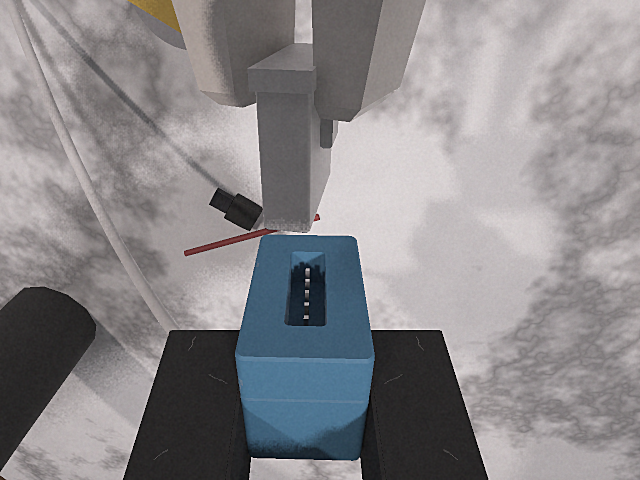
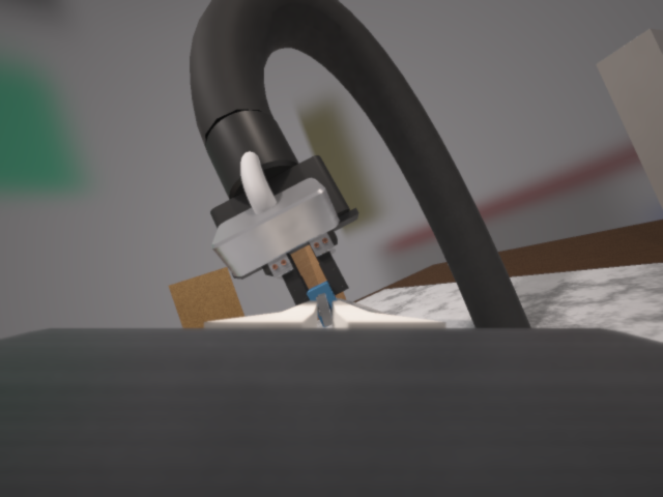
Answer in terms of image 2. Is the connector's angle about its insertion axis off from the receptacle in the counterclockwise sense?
No.
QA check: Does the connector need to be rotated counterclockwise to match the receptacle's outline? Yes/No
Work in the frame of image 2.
Yes
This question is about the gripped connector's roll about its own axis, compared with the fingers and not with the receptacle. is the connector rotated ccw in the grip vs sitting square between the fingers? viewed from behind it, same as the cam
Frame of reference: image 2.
yes
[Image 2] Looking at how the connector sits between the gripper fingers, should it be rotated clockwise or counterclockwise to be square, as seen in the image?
Clockwise
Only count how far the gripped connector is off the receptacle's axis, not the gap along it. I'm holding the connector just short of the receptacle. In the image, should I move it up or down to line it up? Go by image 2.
down
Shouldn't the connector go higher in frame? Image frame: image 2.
No
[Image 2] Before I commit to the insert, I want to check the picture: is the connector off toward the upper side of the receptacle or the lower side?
It's off toward the upper side in the picture.
